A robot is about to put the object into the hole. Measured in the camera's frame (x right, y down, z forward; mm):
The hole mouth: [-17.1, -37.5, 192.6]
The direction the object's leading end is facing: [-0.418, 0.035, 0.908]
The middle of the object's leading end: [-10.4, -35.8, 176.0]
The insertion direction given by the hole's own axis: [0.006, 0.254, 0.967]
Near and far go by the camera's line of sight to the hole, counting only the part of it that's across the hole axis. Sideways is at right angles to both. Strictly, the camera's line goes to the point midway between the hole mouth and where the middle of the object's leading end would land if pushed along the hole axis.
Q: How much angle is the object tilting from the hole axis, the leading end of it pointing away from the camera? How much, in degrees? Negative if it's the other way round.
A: +16.9

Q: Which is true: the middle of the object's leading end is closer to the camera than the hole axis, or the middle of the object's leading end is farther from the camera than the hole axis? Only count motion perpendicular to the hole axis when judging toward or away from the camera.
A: Closer

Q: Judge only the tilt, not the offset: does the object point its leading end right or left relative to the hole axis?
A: Left

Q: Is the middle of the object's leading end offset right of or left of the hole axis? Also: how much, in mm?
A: 6 mm right
